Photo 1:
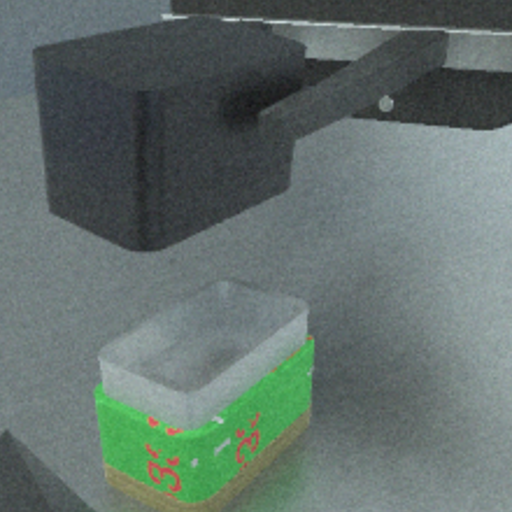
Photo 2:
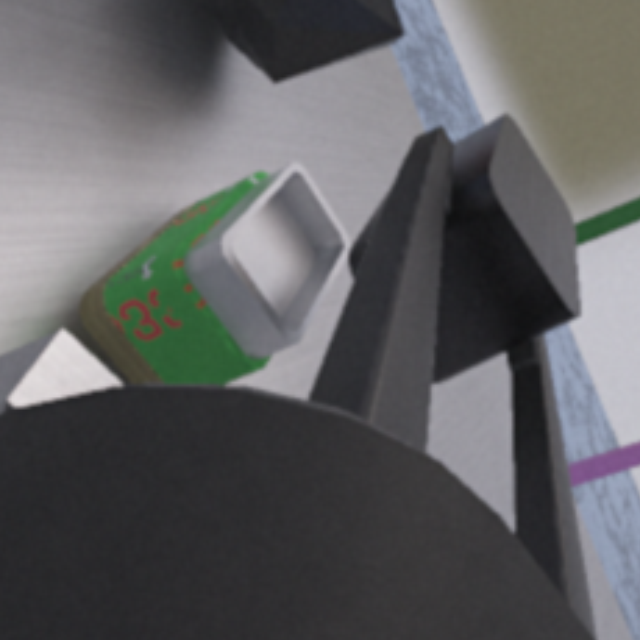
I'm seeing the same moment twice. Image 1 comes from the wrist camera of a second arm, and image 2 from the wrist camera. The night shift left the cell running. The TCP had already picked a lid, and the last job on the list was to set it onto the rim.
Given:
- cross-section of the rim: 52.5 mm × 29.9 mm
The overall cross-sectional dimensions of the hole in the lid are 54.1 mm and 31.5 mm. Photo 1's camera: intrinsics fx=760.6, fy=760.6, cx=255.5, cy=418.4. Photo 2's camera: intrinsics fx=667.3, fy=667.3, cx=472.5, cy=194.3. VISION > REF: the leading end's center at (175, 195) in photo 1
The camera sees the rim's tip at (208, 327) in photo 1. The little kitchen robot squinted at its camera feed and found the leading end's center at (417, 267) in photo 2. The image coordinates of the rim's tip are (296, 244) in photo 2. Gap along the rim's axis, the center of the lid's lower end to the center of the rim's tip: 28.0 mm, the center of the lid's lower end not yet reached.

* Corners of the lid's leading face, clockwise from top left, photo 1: (34, 206), (198, 146), (300, 185), (144, 260)
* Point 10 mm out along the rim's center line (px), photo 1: (207, 291)
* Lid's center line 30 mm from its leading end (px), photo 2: (526, 208)
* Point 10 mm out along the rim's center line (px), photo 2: (329, 228)
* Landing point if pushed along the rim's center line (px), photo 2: (319, 309)
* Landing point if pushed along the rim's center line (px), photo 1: (180, 297)
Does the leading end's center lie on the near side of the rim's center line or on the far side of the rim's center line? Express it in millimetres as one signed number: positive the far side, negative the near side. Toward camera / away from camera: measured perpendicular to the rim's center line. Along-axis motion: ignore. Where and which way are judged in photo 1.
16.0
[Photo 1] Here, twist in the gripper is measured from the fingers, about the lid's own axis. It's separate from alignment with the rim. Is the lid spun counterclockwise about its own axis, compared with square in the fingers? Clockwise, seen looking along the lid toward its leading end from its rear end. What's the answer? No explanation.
No
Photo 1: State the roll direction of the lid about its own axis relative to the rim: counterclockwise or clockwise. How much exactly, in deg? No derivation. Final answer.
Clockwise, 3°
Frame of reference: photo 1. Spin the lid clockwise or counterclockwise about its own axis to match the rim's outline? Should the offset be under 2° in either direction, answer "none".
Counterclockwise
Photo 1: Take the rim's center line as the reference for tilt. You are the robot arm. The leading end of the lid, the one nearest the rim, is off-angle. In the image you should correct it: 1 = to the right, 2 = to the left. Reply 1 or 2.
1
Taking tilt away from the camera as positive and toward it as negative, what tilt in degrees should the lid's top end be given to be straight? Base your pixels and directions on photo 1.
+3°
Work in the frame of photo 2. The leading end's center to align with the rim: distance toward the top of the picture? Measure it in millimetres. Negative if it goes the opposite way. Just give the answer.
17.3
